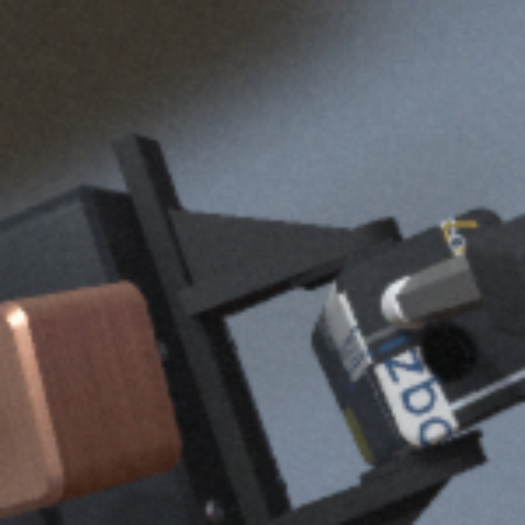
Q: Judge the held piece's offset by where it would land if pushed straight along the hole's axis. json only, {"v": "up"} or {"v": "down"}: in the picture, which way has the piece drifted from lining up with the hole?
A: {"v": "up"}

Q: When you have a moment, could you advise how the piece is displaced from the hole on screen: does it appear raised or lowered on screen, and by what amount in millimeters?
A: Raised, 10 mm

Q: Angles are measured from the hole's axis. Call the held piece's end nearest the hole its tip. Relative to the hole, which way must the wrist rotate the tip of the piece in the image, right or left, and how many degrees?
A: Right, 5 degrees

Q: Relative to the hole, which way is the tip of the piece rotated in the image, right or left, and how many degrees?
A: Left, 5 degrees

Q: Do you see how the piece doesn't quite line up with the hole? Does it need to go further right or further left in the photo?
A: It needs to go further right.

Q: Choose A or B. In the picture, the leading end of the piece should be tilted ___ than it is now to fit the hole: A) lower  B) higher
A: A
